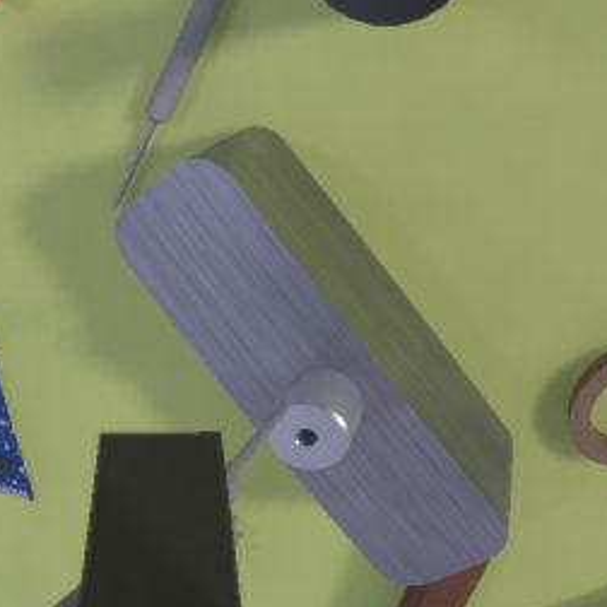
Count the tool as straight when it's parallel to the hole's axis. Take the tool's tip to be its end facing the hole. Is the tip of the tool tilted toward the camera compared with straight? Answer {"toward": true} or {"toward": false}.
{"toward": false}

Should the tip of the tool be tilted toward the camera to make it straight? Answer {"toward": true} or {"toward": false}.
{"toward": true}

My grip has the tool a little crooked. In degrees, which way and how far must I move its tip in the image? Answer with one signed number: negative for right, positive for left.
4°

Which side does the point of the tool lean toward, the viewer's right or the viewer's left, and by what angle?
The viewer's right, 4°

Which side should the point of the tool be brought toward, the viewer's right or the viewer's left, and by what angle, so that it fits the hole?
The viewer's left, 4°

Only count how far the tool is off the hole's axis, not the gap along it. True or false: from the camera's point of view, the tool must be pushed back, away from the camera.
True

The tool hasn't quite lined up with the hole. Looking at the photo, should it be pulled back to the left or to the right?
It should be pulled back to the right.

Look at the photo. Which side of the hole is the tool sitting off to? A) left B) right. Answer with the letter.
A
